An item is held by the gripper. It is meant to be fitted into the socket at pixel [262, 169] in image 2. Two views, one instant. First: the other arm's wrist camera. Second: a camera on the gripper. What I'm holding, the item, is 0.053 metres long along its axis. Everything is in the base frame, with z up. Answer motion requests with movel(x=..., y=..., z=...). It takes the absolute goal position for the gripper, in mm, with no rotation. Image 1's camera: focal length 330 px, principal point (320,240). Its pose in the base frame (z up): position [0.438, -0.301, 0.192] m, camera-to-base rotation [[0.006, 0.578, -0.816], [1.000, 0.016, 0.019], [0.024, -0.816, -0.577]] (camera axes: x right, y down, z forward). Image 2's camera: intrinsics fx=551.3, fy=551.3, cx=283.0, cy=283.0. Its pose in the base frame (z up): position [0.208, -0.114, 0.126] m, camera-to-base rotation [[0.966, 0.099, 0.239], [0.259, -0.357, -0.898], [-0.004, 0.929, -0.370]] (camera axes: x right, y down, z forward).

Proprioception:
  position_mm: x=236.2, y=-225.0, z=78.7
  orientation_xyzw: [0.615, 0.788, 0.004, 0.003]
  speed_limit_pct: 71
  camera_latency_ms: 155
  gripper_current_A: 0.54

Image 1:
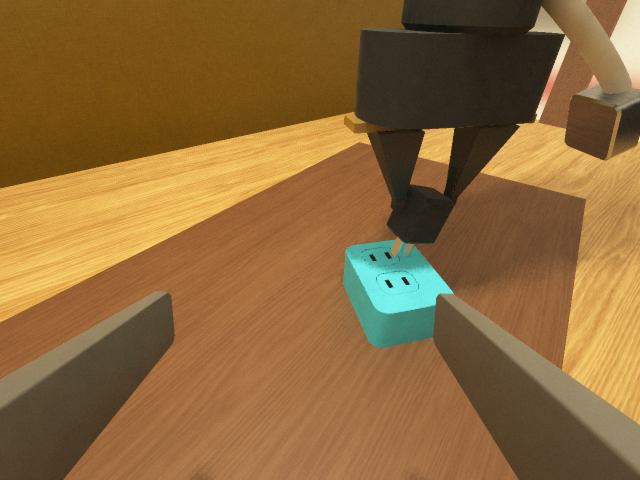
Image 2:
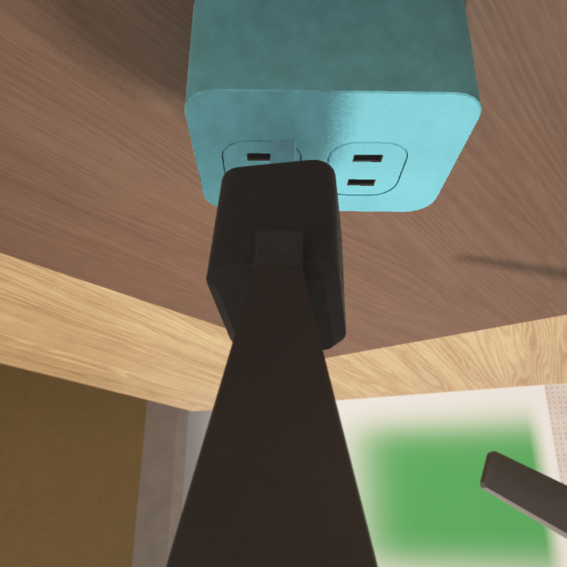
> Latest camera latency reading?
155 ms
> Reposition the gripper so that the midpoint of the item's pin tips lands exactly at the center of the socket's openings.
movel(x=232.1, y=-237.9, z=74.2)
